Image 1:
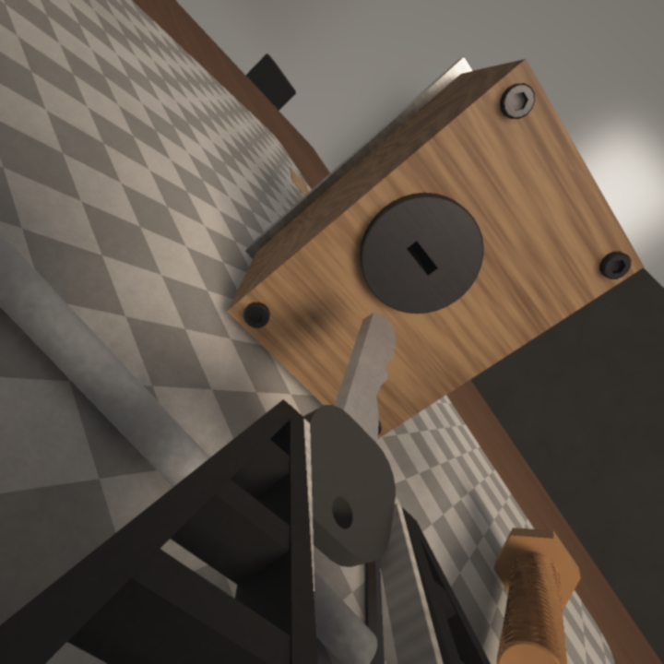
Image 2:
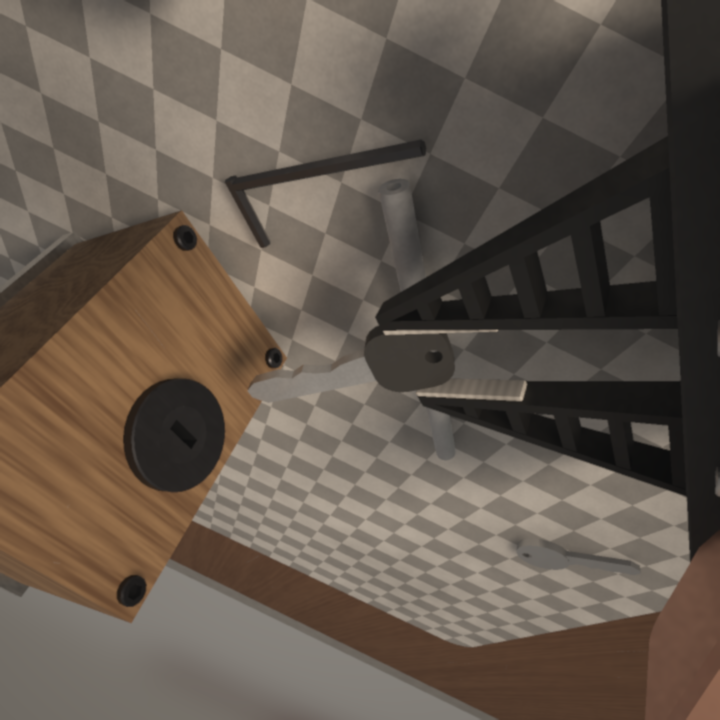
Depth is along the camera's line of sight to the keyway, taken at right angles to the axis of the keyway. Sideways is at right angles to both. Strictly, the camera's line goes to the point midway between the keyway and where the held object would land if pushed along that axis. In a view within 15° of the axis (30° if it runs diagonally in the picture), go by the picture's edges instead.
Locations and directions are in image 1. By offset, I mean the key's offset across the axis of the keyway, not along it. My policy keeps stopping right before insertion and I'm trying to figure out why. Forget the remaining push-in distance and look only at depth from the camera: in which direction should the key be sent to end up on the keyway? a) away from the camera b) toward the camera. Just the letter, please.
b

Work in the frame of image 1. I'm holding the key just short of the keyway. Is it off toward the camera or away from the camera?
It's off away from the camera.

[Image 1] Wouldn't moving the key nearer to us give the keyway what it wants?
Yes

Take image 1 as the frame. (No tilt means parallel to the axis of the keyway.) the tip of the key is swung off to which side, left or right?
right

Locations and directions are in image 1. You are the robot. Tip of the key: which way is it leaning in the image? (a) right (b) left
a

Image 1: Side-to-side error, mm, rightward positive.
-13.2 mm

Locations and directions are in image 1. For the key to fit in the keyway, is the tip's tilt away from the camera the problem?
No

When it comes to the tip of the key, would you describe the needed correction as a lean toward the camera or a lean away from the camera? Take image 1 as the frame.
Away
